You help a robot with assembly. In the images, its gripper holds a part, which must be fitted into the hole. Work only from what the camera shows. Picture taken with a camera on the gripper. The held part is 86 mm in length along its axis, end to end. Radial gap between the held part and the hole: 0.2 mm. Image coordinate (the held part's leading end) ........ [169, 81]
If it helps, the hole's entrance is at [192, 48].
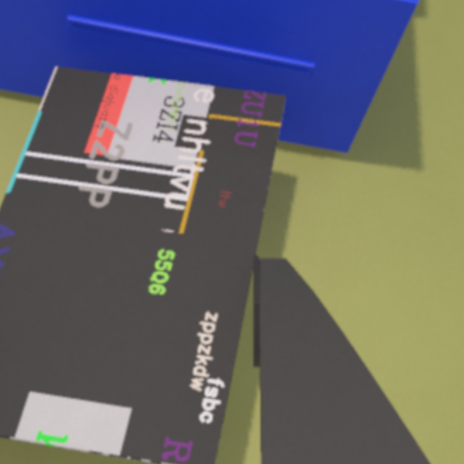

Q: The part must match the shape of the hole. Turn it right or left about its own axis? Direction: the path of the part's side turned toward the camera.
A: right
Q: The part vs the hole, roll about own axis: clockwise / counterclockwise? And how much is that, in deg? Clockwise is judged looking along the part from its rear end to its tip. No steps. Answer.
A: 12° counterclockwise
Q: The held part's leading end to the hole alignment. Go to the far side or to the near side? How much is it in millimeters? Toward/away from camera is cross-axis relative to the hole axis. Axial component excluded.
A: 7.3 mm to the near side
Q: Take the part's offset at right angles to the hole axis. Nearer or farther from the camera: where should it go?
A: nearer
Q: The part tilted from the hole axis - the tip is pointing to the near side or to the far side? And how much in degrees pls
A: 3° to the near side
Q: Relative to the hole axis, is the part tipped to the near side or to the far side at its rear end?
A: far side
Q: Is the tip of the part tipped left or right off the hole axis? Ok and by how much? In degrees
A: 5° right
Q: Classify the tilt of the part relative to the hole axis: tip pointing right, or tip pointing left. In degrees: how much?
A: 5° right
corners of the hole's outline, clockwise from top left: [76, 23], [304, 67], [303, 71], [76, 27]
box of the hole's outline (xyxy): [76, 23, 304, 71]
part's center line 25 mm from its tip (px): [144, 168]
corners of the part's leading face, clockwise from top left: [62, 66], [280, 94], [280, 96], [62, 69]
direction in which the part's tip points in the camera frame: [0.17, -0.81, 0.57]
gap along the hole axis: 4.5 mm
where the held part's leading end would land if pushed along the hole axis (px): [172, 67]
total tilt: 6°
